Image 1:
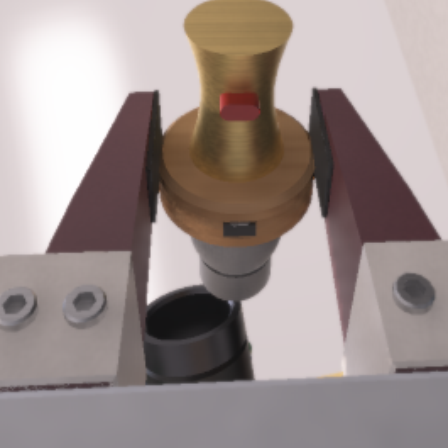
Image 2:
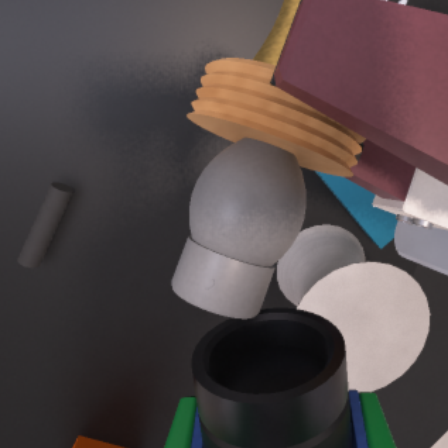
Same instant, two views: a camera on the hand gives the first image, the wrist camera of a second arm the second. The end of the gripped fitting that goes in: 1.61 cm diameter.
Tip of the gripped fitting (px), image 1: (235, 271)
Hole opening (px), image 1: (188, 312)
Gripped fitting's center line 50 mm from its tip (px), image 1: (237, 100)
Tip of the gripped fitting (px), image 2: (214, 299)
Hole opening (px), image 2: (268, 347)
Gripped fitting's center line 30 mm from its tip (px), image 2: (273, 138)
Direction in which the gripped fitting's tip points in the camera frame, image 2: [-0.34, 0.94, -0.08]
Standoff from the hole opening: 3.8 mm
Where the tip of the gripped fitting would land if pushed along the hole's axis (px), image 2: (217, 319)
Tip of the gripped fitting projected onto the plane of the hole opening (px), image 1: (237, 287)
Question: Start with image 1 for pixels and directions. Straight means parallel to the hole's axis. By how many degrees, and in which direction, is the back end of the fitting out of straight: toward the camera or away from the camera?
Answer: 28.4°, toward the camera
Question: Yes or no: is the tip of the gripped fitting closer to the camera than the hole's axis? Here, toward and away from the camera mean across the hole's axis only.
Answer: No
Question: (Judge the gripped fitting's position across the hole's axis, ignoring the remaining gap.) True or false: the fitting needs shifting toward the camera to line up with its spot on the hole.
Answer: True
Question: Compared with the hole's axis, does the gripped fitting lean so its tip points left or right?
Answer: Left
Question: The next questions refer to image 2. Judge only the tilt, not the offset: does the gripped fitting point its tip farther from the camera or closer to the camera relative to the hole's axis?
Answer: Closer
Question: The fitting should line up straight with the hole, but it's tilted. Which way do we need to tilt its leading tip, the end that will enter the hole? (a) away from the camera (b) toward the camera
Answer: a
